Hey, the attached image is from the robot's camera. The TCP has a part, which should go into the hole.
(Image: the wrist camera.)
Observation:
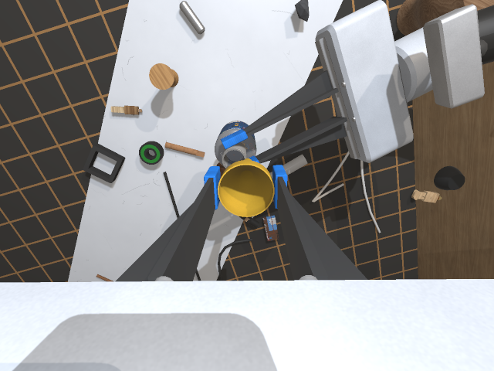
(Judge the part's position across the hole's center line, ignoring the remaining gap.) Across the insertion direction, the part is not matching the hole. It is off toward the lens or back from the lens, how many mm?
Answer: Back from the lens, 2 mm.

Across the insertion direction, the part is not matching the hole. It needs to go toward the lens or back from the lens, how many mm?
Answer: Toward the lens, 2 mm.

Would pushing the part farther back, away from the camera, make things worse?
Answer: Yes

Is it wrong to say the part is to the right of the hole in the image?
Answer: No

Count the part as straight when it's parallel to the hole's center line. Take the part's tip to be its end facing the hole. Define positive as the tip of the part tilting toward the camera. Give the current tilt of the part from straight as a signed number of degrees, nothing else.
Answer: -3

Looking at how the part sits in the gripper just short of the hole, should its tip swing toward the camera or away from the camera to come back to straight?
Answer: Its tip should swing 3° toward the camera.

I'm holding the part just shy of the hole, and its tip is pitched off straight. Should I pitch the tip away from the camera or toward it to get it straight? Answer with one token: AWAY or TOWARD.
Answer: TOWARD
